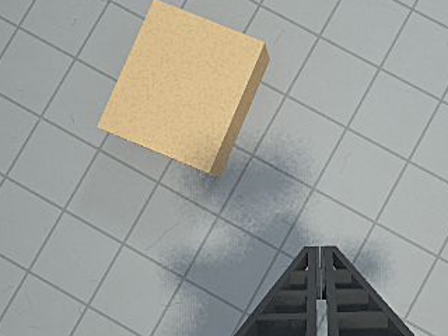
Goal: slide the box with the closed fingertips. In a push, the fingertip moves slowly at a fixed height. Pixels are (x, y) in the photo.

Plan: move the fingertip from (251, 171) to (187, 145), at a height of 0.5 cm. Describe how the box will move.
It slides, and turns clockwise by about 25° (seen from above).
